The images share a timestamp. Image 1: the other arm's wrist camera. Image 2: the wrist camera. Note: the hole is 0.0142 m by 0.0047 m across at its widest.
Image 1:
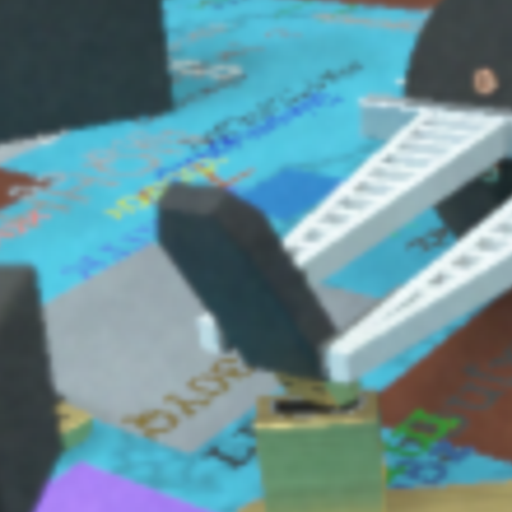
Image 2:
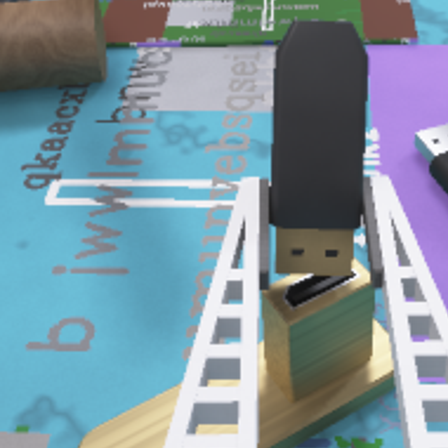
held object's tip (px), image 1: (320, 390)
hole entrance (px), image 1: (316, 406)
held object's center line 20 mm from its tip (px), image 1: (267, 313)
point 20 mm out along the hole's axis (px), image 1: (304, 292)
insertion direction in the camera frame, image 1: [0.03, 0.91, 0.40]
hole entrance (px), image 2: (318, 283)
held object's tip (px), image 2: (312, 271)
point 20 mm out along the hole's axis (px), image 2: (318, 203)
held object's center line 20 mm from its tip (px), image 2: (317, 164)
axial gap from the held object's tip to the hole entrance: 3.2 mm
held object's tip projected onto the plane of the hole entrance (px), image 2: (313, 283)
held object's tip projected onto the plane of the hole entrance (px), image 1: (322, 407)
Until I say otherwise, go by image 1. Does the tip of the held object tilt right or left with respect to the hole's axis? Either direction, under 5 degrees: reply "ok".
right
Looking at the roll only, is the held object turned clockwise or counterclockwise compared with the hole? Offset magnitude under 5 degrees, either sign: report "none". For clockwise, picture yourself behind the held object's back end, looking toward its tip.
clockwise
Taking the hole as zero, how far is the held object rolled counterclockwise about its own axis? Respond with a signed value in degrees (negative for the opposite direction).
-32
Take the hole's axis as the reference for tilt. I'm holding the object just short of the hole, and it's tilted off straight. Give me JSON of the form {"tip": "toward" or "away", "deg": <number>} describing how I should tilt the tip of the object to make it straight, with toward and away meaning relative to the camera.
{"tip": "toward", "deg": 21}
